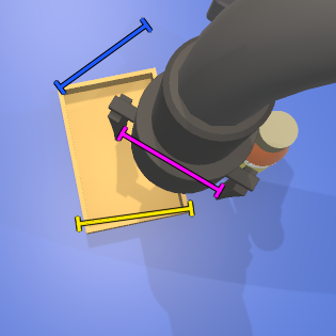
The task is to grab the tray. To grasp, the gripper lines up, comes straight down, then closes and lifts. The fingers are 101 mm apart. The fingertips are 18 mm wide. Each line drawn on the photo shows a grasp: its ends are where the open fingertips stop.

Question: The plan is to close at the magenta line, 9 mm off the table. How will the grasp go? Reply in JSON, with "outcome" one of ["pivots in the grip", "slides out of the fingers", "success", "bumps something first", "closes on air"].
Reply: {"outcome": "success"}
